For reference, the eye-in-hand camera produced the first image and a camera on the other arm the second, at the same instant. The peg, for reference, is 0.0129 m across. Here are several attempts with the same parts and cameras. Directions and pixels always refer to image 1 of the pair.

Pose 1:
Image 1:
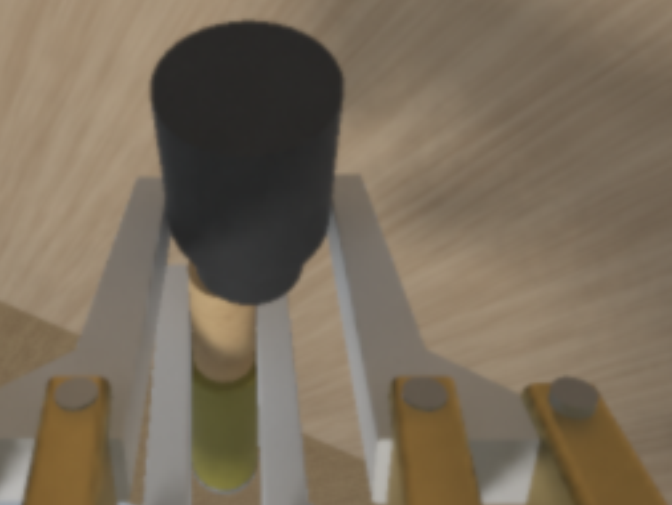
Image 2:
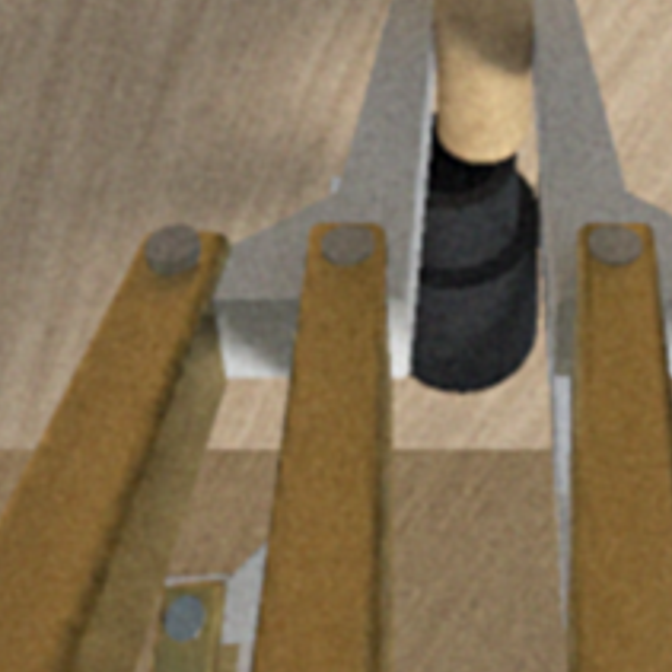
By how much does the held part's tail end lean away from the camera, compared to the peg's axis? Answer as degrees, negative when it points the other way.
0

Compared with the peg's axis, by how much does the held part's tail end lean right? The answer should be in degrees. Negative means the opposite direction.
-2
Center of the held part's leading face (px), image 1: (249, 259)
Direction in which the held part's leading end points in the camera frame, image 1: [0.04, 0.64, 0.77]

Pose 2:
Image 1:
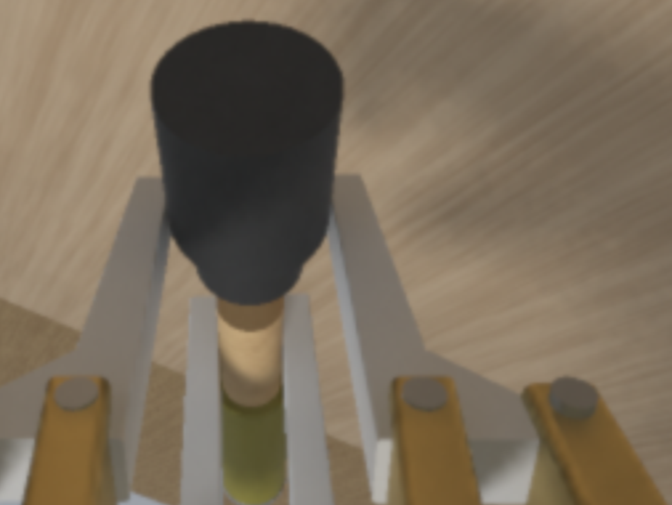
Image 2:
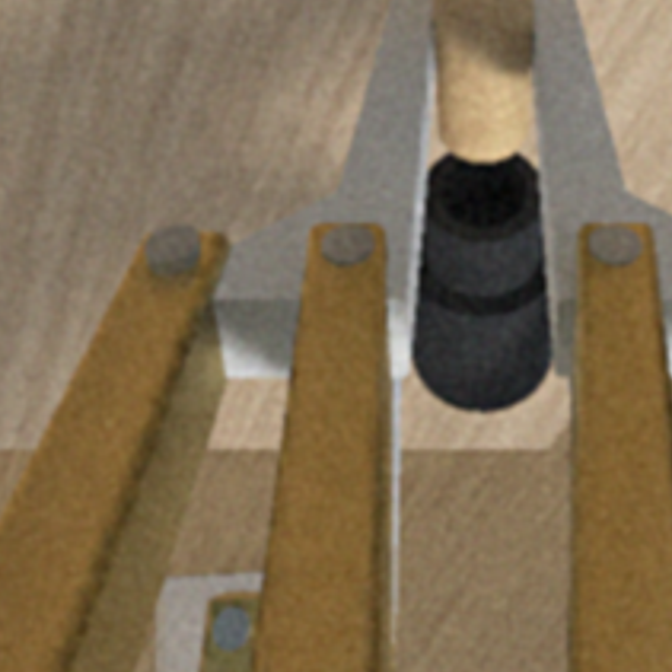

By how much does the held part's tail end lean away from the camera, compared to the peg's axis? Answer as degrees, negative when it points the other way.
0

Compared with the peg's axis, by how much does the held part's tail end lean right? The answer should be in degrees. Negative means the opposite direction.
0
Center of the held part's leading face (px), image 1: (249, 259)
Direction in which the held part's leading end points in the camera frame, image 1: [0.04, 0.64, 0.77]

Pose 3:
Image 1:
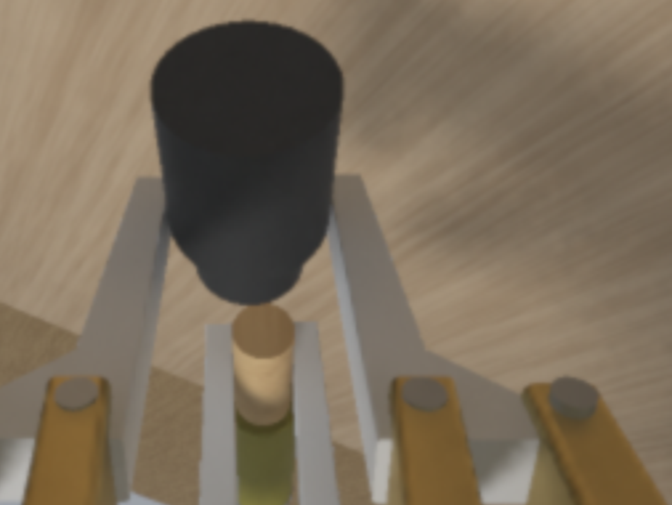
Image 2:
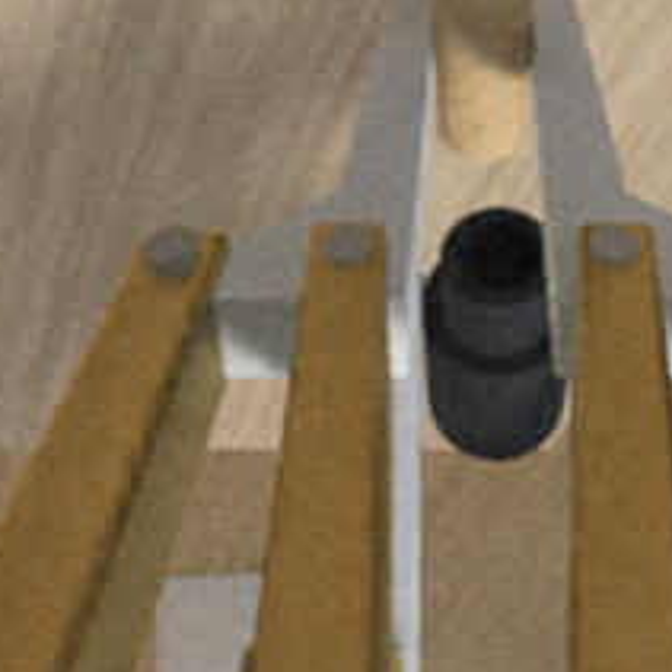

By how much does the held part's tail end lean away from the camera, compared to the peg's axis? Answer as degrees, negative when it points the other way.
0

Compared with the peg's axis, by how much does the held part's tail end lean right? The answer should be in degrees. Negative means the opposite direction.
0
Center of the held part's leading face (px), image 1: (249, 259)
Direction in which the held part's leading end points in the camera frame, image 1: [0.04, 0.64, 0.77]

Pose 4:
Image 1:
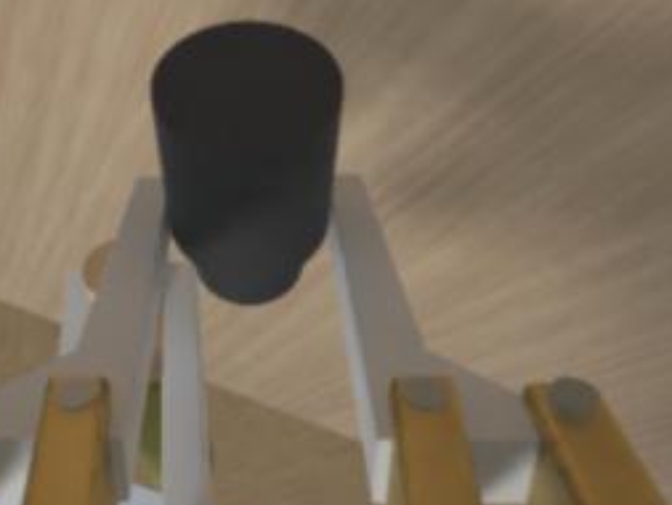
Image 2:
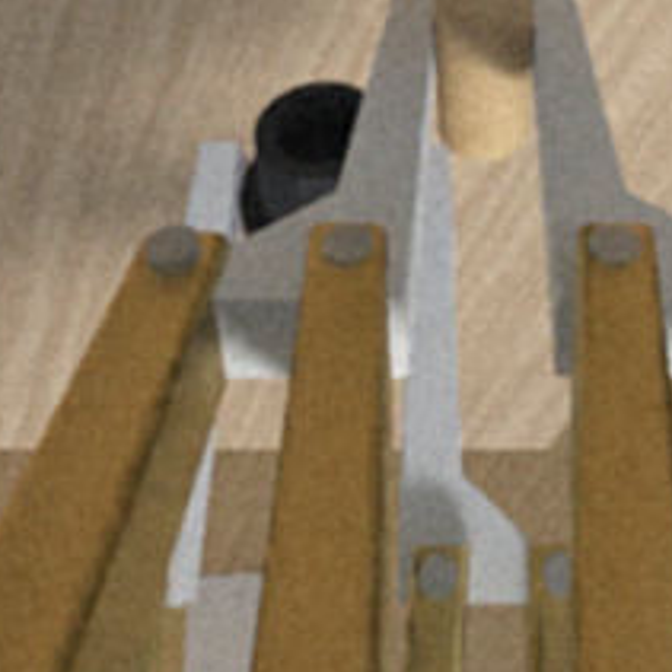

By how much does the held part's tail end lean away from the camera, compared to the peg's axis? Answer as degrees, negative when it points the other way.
-1

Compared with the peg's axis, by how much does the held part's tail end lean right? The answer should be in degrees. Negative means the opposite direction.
2
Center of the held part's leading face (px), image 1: (249, 259)
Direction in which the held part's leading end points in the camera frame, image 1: [0.04, 0.64, 0.77]
